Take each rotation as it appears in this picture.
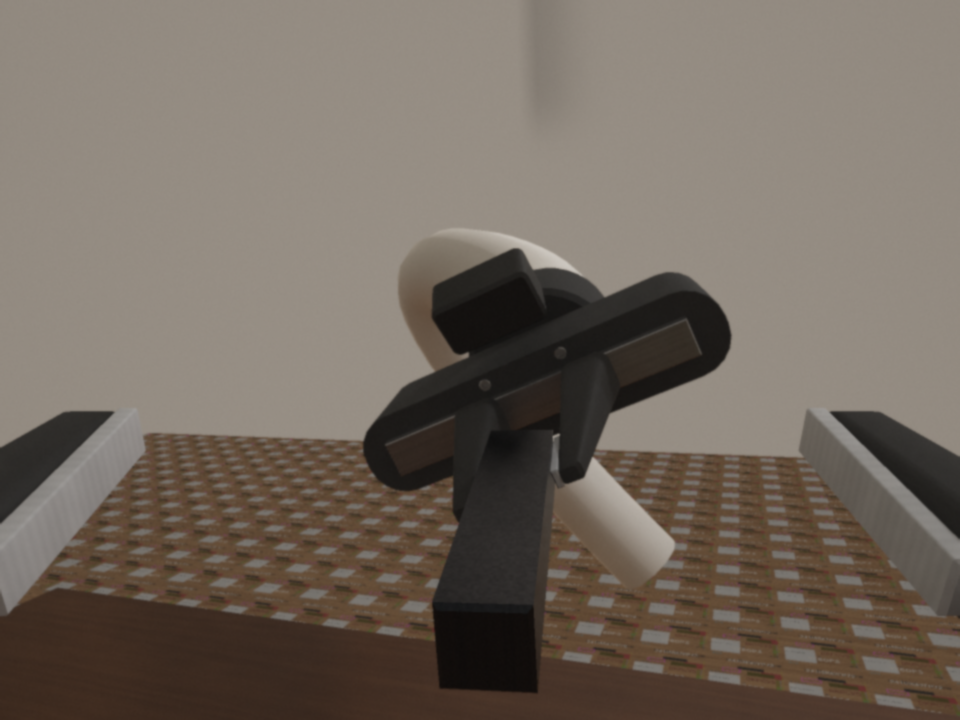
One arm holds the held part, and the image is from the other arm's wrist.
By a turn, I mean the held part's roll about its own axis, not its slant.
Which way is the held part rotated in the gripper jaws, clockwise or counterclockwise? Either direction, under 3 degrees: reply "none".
Clockwise
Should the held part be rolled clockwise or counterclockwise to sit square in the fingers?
Counterclockwise
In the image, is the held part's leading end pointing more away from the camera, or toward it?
Toward
